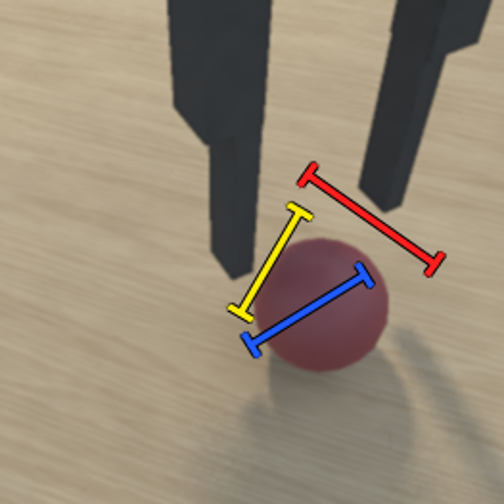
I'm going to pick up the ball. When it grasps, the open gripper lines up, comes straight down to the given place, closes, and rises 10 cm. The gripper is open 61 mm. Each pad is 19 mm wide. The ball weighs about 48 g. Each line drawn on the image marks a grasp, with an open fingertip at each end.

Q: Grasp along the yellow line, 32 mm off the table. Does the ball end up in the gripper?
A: No
